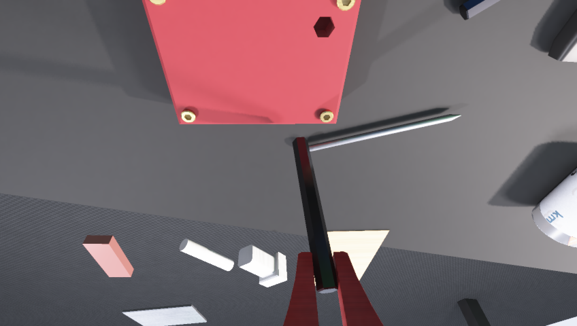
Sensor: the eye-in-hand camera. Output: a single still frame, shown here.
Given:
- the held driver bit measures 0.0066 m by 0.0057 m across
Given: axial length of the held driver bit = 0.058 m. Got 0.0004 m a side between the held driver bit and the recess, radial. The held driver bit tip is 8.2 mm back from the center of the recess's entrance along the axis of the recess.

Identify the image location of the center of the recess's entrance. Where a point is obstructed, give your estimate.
(324, 27)

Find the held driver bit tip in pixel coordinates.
(299, 141)

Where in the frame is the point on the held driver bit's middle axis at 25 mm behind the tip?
(309, 191)

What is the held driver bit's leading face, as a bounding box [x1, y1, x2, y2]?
[292, 136, 307, 145]

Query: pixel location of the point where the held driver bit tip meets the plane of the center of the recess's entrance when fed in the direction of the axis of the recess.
(298, 129)

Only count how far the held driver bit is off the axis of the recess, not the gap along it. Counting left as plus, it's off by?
18.7 mm

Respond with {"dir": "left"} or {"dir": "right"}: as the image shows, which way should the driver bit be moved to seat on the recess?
{"dir": "right"}

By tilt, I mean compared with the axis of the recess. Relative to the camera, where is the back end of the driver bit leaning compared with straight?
Away from the camera

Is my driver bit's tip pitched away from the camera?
No.

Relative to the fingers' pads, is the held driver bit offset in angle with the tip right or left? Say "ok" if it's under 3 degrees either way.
left

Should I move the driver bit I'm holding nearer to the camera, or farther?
I should move it nearer.

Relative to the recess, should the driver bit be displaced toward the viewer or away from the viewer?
Toward the viewer

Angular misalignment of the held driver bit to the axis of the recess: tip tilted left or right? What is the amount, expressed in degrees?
1 degree left

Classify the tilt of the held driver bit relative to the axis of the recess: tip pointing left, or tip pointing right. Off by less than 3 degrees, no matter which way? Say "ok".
ok
